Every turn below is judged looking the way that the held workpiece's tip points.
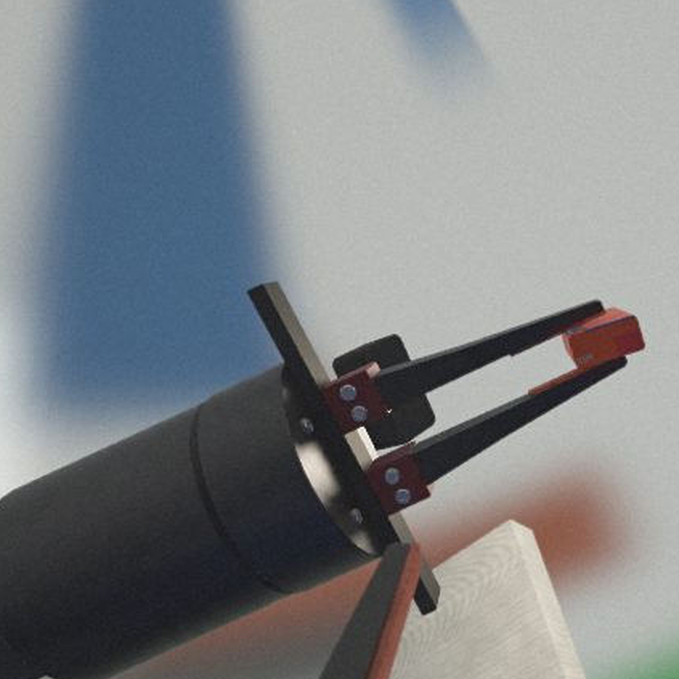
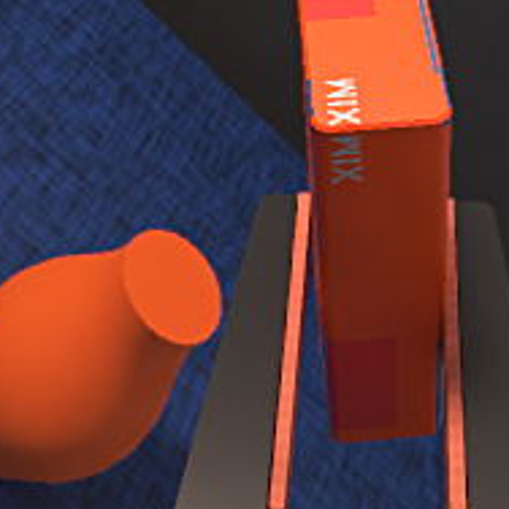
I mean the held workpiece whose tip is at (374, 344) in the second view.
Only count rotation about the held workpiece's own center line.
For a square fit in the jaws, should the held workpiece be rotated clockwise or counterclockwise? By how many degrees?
7.4 degrees clockwise
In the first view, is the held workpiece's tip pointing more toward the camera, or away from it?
toward
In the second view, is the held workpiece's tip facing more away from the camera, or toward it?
away
